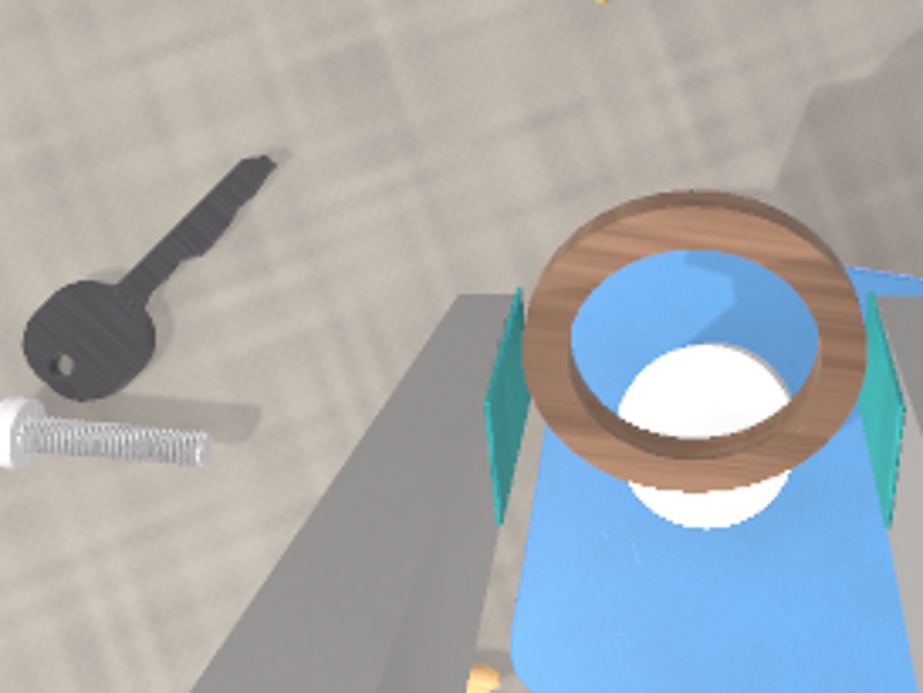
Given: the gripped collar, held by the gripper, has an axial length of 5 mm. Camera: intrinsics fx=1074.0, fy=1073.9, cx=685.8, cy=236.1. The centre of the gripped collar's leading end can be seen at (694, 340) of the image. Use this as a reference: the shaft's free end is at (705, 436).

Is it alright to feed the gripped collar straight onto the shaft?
Not yet. Swing the gripped collar's tail end 4° to the left and 33° toward the top of the picture, pivoting on its leading end. Move the gripped collar 1.39 cm toward the bottom of the picture. Then guide it straight on.
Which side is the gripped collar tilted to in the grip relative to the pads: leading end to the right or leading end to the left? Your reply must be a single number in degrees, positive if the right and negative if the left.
0
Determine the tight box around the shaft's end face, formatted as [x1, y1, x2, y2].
[616, 345, 795, 527]
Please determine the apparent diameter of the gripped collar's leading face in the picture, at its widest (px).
335
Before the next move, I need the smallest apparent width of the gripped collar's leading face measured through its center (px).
279
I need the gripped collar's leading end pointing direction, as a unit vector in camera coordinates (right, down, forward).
[0.01, -0.47, 0.88]
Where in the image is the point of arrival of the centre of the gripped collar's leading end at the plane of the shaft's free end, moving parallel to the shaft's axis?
(704, 338)
